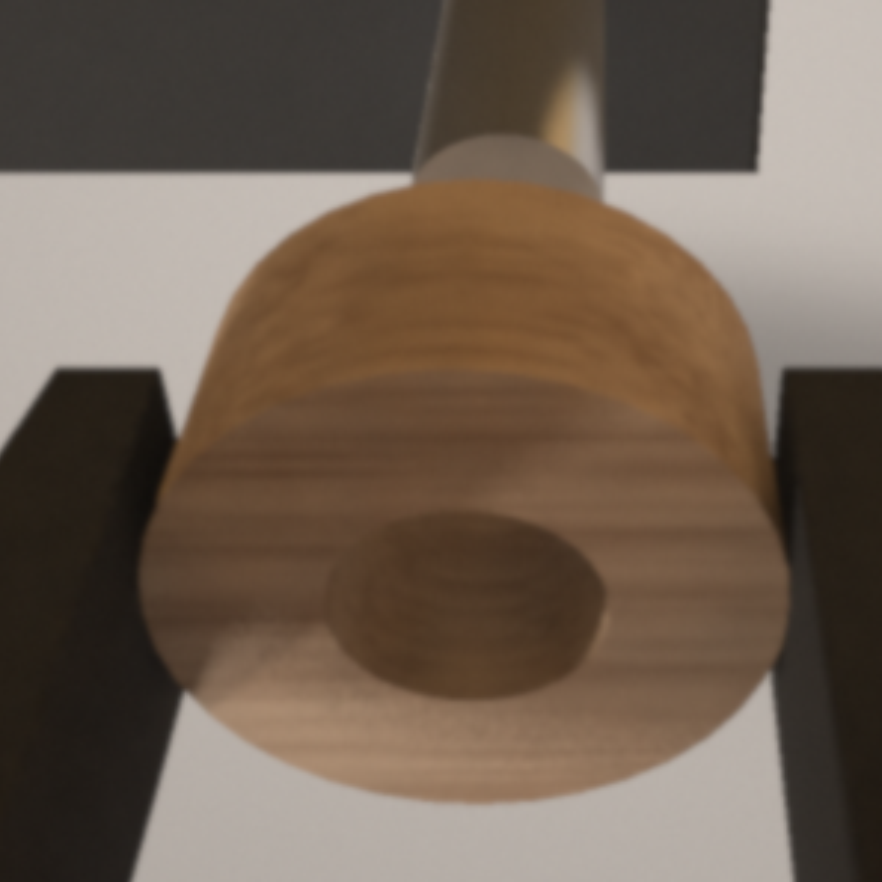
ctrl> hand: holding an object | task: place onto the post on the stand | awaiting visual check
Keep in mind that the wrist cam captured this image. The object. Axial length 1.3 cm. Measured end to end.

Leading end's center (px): (486, 396)
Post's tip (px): (505, 212)
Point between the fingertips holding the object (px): (479, 485)
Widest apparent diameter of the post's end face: 198 px
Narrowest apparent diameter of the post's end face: 150 px
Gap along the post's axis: 14.5 mm
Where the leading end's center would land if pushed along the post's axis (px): (504, 213)
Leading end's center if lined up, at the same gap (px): (489, 396)
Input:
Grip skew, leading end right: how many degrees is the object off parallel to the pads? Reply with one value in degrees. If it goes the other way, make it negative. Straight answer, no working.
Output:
0
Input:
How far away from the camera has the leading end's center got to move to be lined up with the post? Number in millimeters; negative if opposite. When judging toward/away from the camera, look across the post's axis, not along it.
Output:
0.0
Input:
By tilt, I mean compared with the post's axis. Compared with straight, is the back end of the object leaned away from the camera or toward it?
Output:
Toward the camera
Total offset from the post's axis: 0.1 mm
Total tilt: 3°
